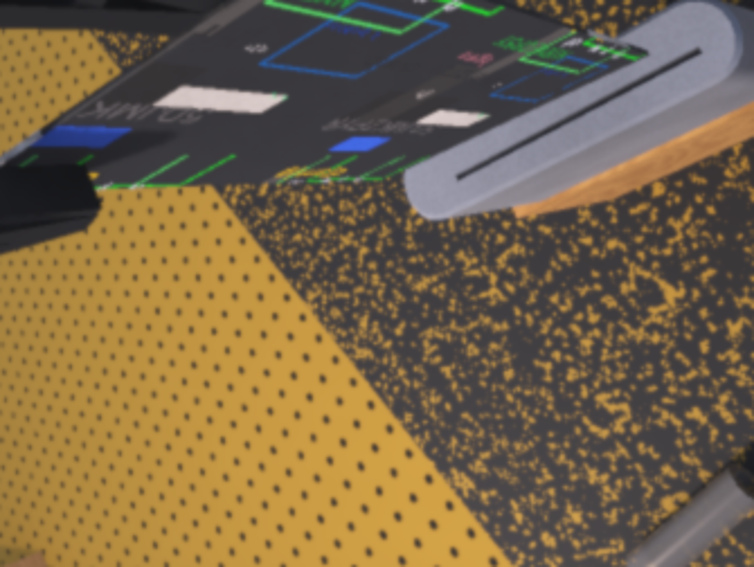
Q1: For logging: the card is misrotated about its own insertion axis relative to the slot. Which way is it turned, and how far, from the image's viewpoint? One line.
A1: clockwise 2 degrees

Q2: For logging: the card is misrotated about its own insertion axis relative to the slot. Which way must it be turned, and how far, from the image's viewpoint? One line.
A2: counterclockwise 2 degrees

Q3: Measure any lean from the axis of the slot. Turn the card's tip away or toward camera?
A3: toward

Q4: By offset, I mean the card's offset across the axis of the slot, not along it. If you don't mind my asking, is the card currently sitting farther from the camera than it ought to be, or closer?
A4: farther

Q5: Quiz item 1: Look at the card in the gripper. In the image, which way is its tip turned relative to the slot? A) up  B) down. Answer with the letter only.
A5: B

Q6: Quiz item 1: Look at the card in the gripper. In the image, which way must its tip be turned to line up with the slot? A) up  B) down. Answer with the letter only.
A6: A

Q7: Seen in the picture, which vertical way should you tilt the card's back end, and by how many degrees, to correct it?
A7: Down, 3°

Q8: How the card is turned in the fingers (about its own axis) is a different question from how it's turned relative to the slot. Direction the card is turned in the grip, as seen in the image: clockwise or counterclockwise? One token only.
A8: clockwise
